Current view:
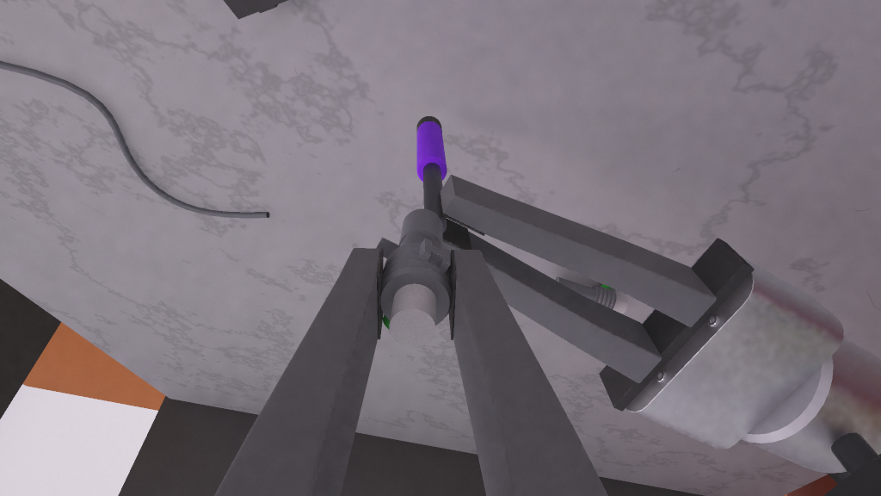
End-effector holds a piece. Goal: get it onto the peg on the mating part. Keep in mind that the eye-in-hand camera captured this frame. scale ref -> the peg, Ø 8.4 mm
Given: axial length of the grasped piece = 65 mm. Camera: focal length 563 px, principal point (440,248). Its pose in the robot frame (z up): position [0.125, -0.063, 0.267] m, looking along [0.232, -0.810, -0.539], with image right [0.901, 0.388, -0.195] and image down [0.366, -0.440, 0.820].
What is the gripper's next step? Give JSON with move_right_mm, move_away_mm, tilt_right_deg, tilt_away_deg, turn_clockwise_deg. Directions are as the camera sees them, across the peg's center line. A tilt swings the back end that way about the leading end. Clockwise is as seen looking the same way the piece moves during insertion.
{"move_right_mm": 4.9, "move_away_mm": 0.0, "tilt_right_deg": 3, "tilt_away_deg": 1, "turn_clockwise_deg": 0}
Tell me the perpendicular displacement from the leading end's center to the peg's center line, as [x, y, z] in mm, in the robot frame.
[4.4, 1.9, -1.2]
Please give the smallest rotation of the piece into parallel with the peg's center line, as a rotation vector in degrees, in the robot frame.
[-1, 2, -2]
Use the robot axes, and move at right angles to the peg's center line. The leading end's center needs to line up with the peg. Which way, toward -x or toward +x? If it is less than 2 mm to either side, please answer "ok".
+x
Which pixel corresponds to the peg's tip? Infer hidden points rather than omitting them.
(435,225)
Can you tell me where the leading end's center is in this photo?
(422,227)
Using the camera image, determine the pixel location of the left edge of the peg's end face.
(424,226)
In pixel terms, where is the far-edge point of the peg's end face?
(436,235)
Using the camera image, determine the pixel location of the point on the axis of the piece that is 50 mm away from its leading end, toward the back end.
(415,299)
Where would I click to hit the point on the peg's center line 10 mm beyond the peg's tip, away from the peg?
(436,237)
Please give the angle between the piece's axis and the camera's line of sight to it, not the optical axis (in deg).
25°
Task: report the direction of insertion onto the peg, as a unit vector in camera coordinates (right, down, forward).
[-0.04, -0.47, 0.88]
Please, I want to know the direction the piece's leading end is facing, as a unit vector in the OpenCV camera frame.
[0.01, -0.46, 0.89]
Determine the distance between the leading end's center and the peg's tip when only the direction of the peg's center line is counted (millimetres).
1 mm
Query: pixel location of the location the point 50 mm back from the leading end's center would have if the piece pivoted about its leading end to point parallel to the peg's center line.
(424,300)
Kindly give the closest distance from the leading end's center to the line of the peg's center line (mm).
5 mm
